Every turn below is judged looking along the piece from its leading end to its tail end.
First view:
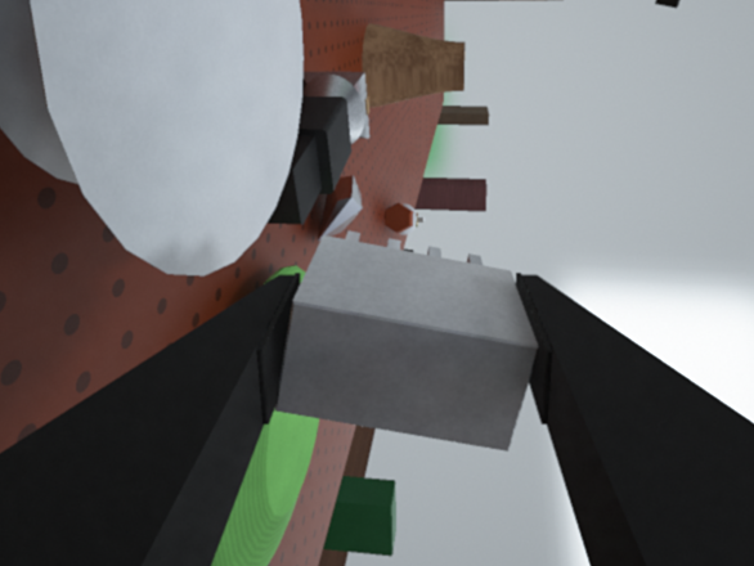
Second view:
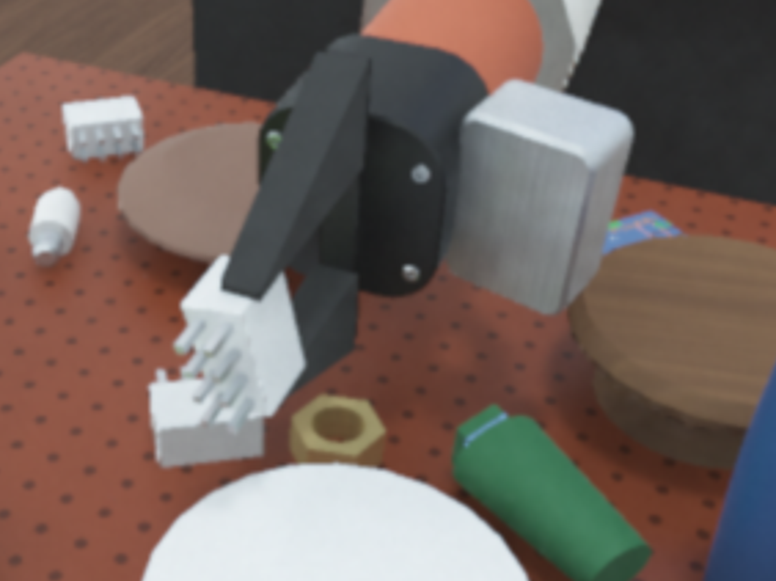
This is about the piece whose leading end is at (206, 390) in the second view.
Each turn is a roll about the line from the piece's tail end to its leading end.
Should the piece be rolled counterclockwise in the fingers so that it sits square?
No
